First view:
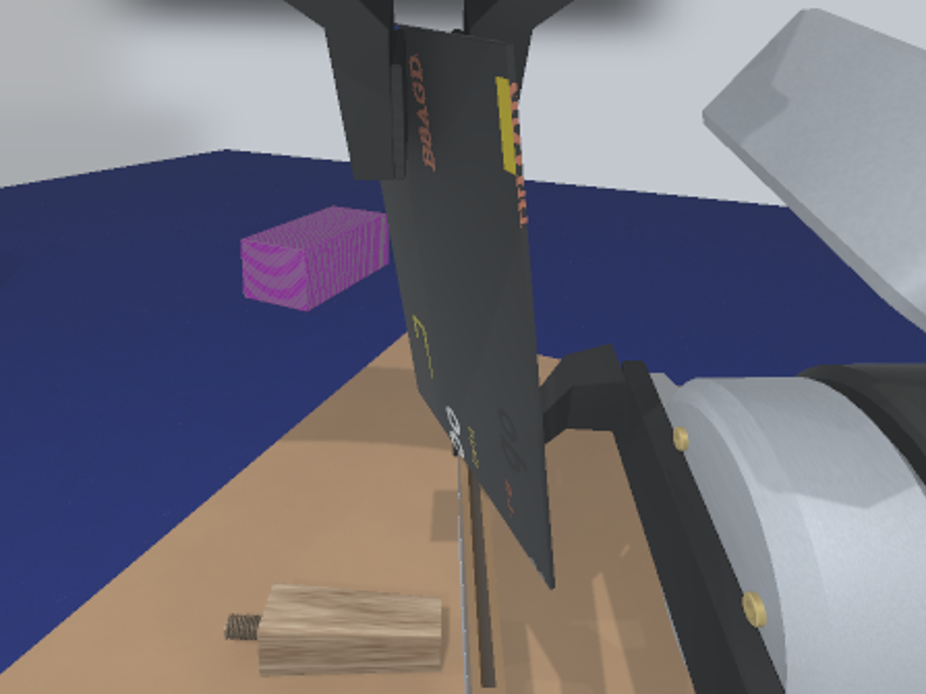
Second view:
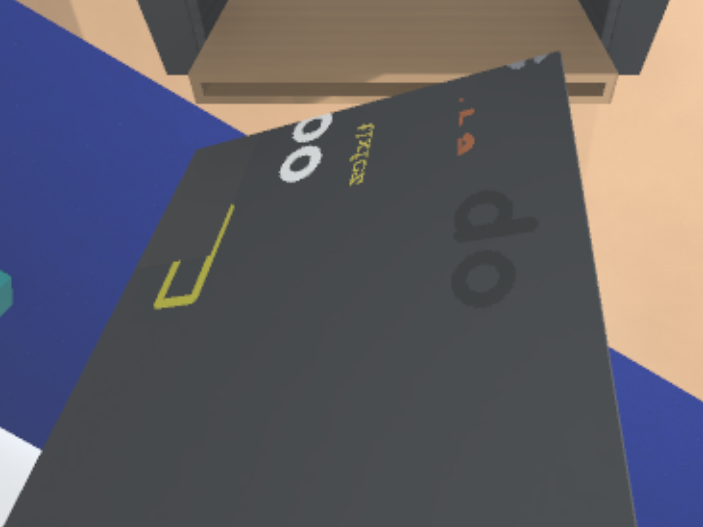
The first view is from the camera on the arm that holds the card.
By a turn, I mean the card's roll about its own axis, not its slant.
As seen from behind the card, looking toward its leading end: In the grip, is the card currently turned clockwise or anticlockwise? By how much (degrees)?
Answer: anticlockwise, 24°
